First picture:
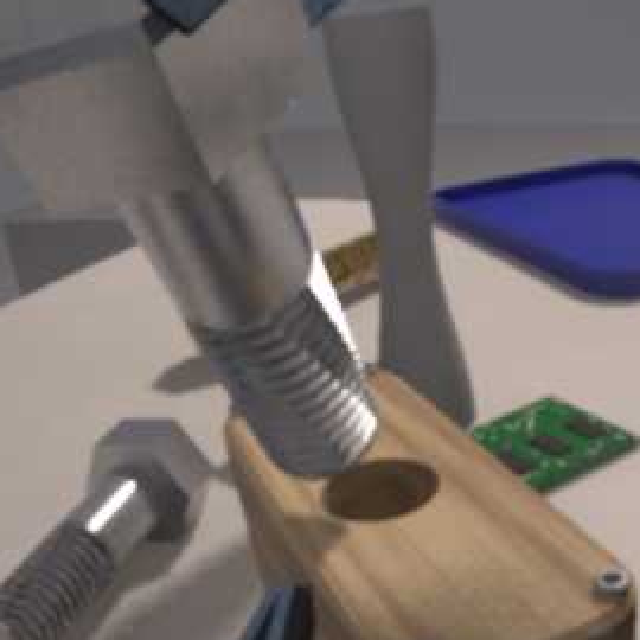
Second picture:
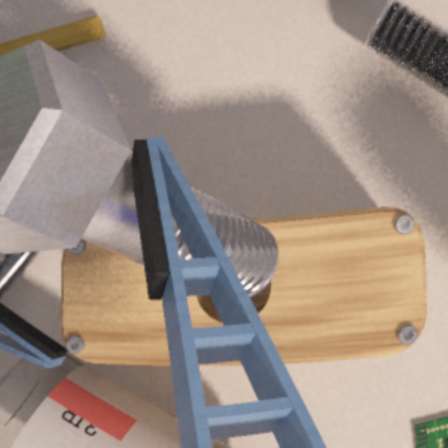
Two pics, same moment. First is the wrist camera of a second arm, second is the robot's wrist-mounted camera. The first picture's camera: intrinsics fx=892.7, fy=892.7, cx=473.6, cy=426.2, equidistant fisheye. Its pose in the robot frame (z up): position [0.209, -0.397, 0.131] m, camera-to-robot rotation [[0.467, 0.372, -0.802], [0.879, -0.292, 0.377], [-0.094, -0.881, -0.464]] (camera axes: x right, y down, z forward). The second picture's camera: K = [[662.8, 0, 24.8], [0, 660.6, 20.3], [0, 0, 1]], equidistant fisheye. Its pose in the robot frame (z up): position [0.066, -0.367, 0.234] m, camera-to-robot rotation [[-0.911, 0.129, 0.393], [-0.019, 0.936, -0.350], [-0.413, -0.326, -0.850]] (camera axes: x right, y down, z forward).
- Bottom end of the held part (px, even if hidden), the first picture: [321, 430]

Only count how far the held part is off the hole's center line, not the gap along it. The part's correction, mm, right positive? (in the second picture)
-5 mm
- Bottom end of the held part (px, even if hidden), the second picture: [245, 261]
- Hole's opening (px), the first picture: [379, 488]
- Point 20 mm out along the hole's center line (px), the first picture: [361, 379]
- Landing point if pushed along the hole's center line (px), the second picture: [250, 261]

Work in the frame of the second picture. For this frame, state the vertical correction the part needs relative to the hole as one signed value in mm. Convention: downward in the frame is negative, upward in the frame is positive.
-7 mm

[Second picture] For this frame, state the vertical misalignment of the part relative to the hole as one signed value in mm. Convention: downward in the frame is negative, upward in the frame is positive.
+7 mm
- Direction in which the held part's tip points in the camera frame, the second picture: [0.73, 0.49, 0.48]

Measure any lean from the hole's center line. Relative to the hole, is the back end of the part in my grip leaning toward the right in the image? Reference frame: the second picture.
No

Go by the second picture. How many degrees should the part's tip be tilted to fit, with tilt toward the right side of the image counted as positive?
-24°
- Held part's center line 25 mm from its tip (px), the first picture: [274, 336]
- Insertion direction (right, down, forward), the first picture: [0.09, 0.88, 0.46]
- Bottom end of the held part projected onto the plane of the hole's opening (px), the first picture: [333, 489]
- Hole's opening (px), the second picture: [233, 286]

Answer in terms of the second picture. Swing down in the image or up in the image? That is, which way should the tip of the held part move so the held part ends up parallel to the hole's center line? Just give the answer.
Up

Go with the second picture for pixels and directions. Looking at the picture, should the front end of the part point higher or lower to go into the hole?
higher
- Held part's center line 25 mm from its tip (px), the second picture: [188, 234]
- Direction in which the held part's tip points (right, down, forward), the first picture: [0.13, 0.53, 0.84]
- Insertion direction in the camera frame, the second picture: [0.41, 0.33, 0.85]

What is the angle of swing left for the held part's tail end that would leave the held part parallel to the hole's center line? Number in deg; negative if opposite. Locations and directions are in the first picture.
-9

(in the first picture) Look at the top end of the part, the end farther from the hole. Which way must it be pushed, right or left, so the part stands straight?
Right
